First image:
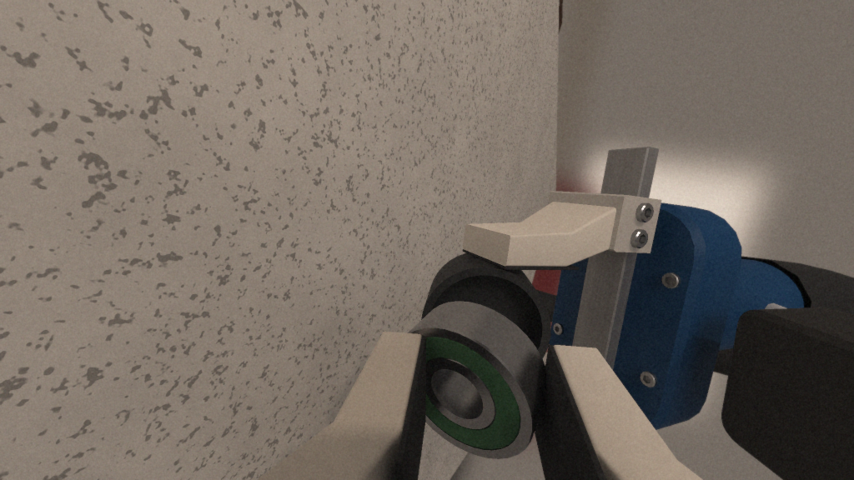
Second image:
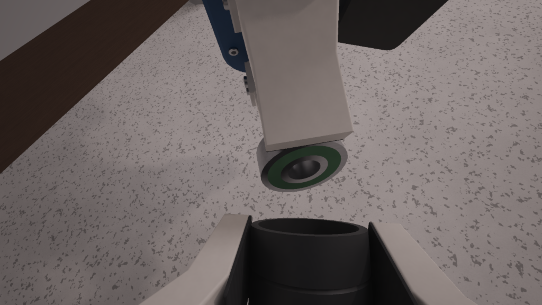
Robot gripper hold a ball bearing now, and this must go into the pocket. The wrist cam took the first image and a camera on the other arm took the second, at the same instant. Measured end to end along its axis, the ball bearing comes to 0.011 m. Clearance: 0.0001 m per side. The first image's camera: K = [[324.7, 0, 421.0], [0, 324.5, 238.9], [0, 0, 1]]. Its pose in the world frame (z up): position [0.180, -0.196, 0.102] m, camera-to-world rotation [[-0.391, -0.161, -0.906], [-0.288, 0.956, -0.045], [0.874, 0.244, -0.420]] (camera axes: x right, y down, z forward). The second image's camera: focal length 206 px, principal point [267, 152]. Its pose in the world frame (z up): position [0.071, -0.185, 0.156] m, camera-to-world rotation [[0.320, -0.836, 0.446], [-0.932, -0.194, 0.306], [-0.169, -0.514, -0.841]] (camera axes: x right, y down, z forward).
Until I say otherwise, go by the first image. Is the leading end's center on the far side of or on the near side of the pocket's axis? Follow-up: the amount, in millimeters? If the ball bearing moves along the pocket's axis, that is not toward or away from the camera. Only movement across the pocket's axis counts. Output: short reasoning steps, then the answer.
The first image: leading end at [477, 362], pocket at [484, 329]
The second image: leading end at [304, 170], pocket at [306, 224]
Let g be the gap along the axis, d the offset away from the first image's camera, and s the offset to the right in the first image
s ≈ -2.6 mm
In the first image it looks 7.1 mm out along the axis: 0.42 g + 0.91 d + 0.03 s = 7.1
In the second image it looks 18.3 mm out along the axis: 0.99 g - 0.04 d - 0.13 s = 18.3
Solving: g = 18.1 mm, d = -0.5 mm
Answer: near side, 0.5 mm

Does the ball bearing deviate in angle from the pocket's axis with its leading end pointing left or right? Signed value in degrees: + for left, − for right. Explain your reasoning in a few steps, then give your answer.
Leading end at [477, 362]
10 mm back along its center line: [457, 392]
If it were straight, that would be at [479, 389]
The difference has a component of 23.3 px left
At about 4.94 px/mm, that's 23.3 / 4.94 = 4.7 mm
Its rear end leans asin(4.7 / 10) = 28° that way, so its leading end points right
Answer: -28

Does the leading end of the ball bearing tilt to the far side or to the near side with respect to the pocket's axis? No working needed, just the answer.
near side

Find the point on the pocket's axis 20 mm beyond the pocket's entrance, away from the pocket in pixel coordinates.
[490, 368]

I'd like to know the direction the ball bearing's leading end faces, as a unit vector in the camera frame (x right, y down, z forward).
[0.55, -0.33, 0.76]

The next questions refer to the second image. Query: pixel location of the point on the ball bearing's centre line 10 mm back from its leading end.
[296, 149]

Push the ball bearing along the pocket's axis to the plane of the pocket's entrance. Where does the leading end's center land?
[305, 223]

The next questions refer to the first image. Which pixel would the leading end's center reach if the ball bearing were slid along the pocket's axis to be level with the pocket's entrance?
[474, 329]

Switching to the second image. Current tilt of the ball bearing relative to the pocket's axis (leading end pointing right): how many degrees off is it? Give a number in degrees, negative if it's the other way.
16
